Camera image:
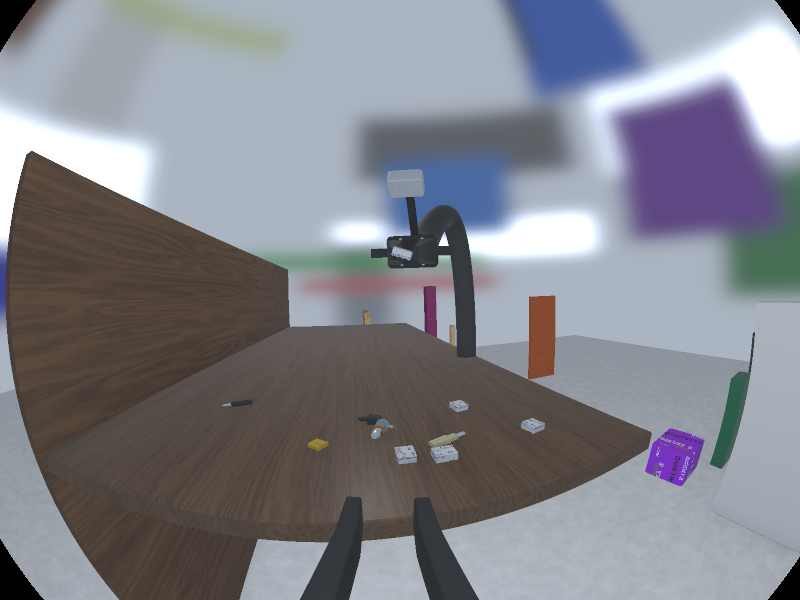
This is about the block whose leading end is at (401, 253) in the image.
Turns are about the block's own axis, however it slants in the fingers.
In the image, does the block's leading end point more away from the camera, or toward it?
toward
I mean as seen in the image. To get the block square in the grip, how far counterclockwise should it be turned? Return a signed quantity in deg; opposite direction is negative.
20
